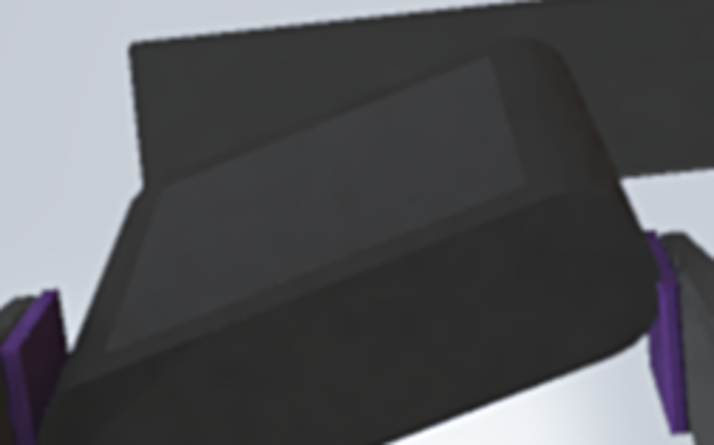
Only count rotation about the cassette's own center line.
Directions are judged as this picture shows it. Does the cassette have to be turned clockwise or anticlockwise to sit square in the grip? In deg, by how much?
16.2° clockwise

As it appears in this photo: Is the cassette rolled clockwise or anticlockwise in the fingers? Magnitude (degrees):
16.2° anticlockwise

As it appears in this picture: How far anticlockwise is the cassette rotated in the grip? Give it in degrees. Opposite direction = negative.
+16.2

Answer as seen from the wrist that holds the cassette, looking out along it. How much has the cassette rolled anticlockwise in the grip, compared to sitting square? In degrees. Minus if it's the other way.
+16.2
